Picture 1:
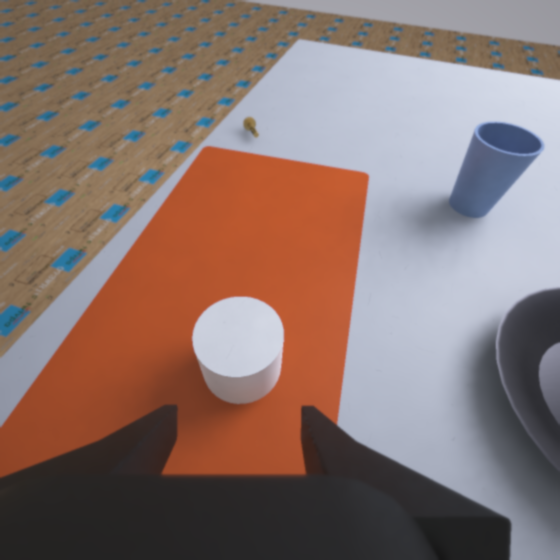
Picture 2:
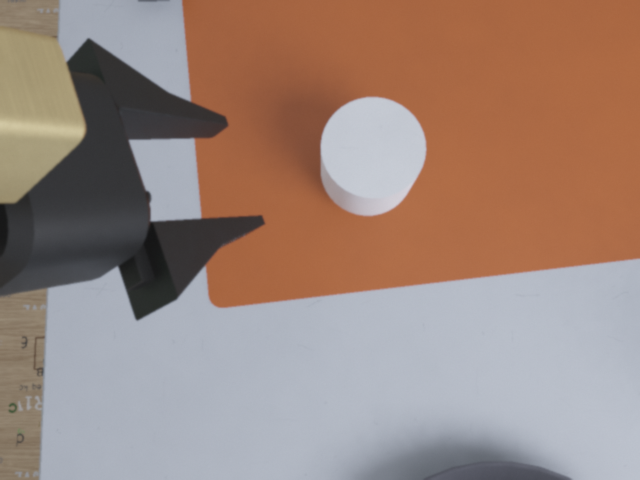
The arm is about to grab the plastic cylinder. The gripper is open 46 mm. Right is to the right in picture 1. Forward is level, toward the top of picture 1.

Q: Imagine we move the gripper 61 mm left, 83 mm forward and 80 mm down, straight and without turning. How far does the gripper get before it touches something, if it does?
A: About 118 mm
